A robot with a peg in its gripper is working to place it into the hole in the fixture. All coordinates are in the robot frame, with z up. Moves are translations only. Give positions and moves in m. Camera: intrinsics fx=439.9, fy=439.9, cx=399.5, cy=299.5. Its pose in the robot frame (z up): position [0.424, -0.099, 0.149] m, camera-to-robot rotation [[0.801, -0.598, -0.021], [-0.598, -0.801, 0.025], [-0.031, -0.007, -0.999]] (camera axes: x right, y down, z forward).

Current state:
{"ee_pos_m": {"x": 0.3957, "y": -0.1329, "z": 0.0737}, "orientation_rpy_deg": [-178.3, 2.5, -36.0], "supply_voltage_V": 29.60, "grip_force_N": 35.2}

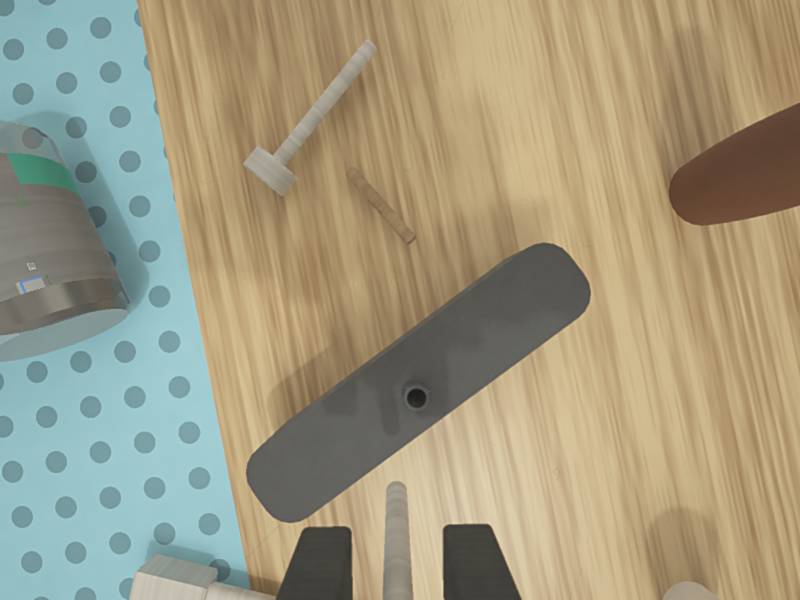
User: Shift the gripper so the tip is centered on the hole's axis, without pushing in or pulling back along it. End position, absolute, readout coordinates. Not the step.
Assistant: {"x": 0.4098, "y": -0.1218, "z": 0.0737}
